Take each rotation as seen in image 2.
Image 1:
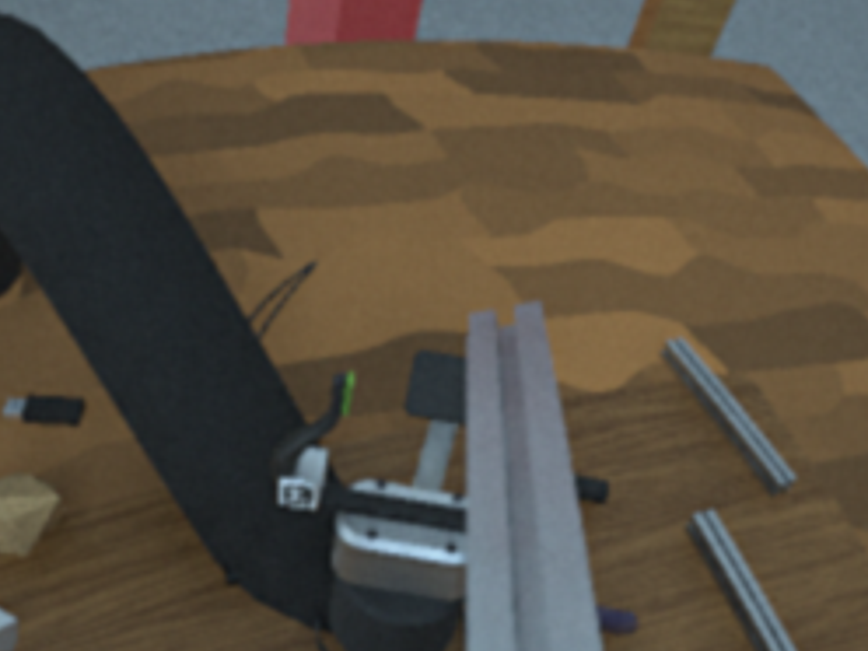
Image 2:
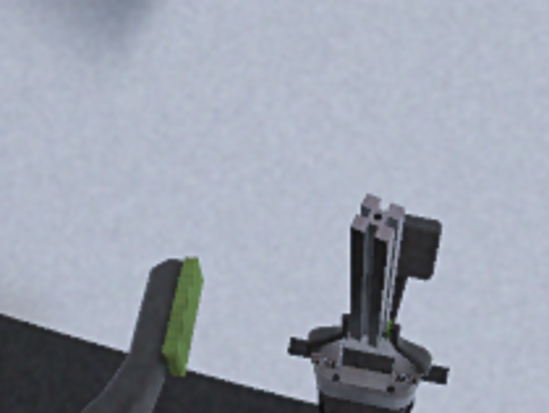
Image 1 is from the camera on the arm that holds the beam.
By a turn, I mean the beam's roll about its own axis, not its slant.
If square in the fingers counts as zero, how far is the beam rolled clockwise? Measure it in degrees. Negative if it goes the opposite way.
12
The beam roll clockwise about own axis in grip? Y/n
yes
